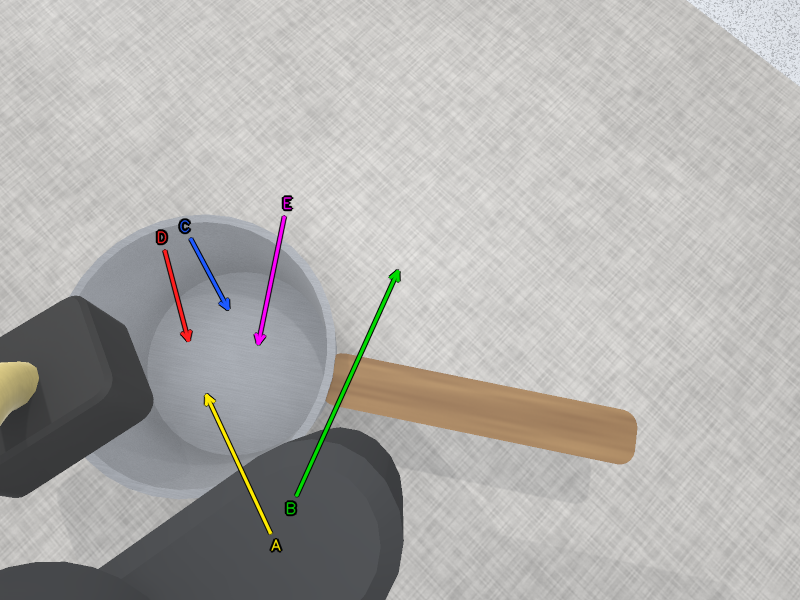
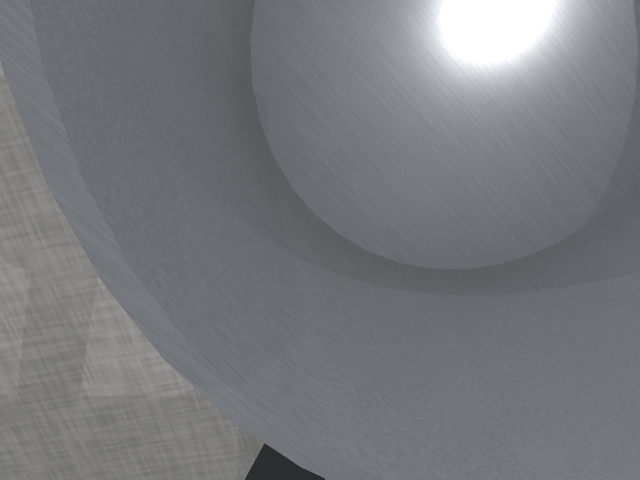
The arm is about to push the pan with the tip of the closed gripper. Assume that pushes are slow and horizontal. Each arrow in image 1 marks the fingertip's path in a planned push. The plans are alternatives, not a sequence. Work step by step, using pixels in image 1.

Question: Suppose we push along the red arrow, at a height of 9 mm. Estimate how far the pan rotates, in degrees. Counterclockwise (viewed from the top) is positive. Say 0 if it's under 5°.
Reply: Center of mass: (242, 360)
Path: (164, 251) to (188, 340)
Looking along the push, its line passes 29 mm right of the center of mass.
Pushing on the right turns it counterclockwise.
Answer: 11

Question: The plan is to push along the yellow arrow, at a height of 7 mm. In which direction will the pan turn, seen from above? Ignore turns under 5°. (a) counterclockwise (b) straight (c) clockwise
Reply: Center of mass: (242, 360)
Path: (270, 532) to (206, 395)
Looking along the push, its line passes 29 mm left of the center of mass.
Pushing on the left turns it clockwise.
Answer: c
